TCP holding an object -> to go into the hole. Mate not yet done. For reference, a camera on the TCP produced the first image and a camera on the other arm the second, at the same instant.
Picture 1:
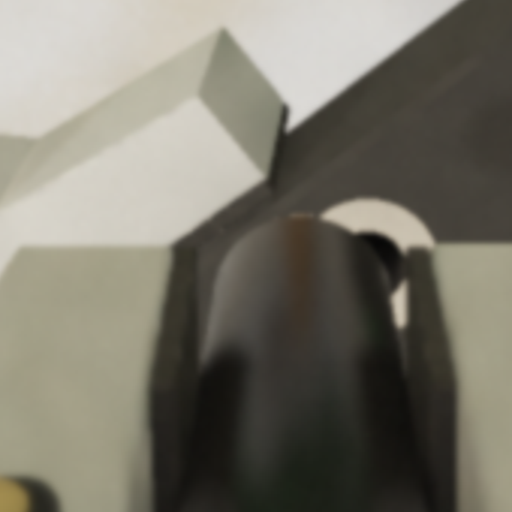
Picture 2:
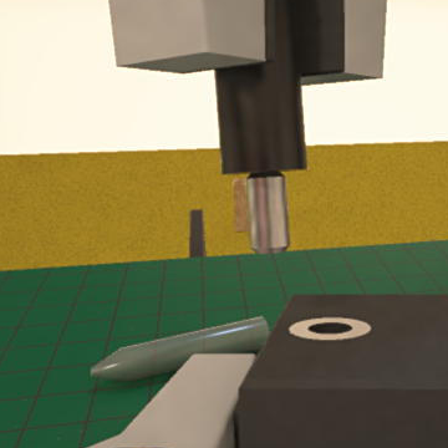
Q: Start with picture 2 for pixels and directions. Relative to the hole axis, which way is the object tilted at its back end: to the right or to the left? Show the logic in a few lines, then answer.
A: Leading end at x=270, y=252
20 mm back along its center line: x=260, y=105
If it were straight, that would be at x=268, y=104
The difference has a component of 8.6 px to the left
At about 7.47 px/mm, that's 8.6 / 7.47 = 1.2 mm
Its back end leans asin(1.2 / 20) = 3° that way, so its leading end points to the right
So: left
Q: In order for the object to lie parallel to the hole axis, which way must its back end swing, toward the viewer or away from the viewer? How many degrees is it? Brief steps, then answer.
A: If it were straight, the object would be seen about 81° from end-on
It's seen about 85° from end-on
Its back end leans 85 - 81 = 4° away from the viewer, so its leading end points toward the viewer
So: 4° toward
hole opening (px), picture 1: x=367, y=267
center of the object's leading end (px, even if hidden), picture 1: x=302, y=247
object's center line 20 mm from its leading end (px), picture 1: x=302, y=357
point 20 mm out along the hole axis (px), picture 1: x=381, y=391
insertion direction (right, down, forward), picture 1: [0.03, -0.17, 0.99]
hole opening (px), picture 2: x=330, y=328
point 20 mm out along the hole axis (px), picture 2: x=329, y=184
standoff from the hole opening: 10.7 mm
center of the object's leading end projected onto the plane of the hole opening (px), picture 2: x=272, y=328
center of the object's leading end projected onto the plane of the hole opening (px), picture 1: x=301, y=193
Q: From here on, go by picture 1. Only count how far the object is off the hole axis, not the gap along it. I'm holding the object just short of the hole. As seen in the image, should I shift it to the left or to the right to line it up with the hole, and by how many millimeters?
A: To the right, 4.8 mm
